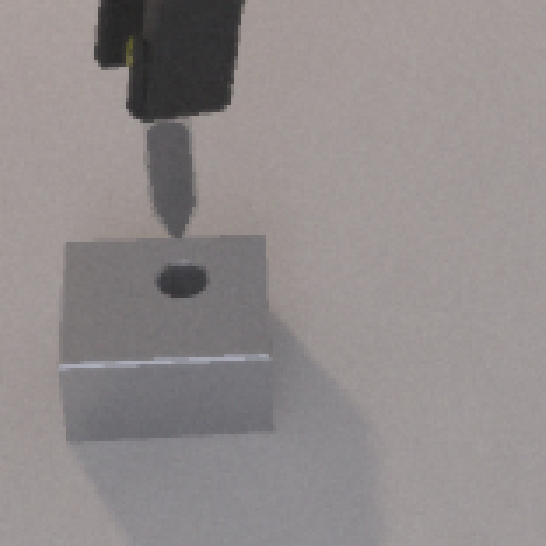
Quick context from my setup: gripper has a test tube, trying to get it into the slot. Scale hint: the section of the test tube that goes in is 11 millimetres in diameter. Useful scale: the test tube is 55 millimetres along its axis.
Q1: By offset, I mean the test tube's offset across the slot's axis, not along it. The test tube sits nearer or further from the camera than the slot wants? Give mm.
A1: Nearer, 11.1 mm.
